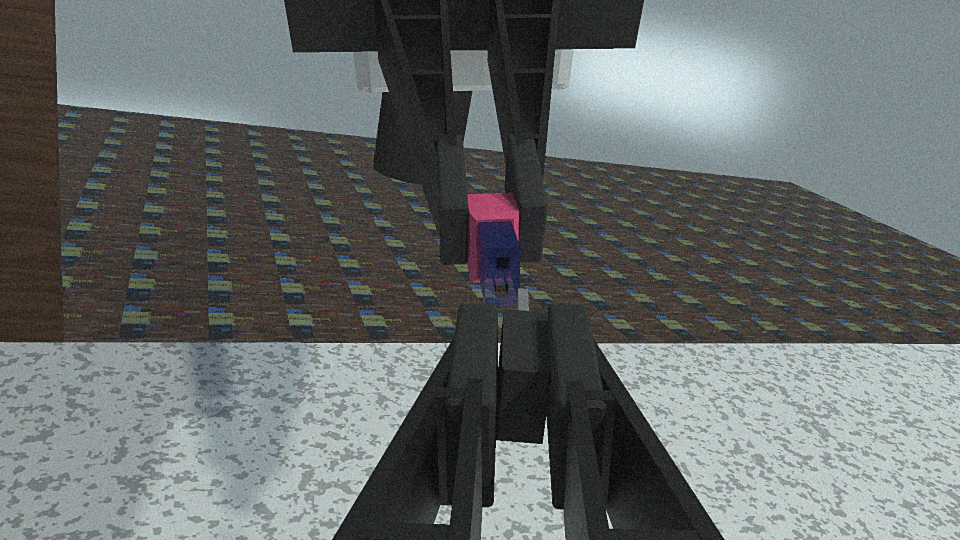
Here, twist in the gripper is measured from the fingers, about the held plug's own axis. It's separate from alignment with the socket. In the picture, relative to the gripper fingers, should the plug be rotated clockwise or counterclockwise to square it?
It should be rotated counterclockwise.

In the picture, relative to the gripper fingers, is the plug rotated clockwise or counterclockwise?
It's rotated clockwise.

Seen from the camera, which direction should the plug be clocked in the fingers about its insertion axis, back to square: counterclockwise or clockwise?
counterclockwise

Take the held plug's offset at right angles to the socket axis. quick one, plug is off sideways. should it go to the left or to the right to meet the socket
to the left

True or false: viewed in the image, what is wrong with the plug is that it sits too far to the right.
True

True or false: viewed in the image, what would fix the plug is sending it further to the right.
False

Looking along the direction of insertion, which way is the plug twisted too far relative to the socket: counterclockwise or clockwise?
clockwise

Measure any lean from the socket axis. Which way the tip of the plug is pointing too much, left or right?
It points too much to the right.
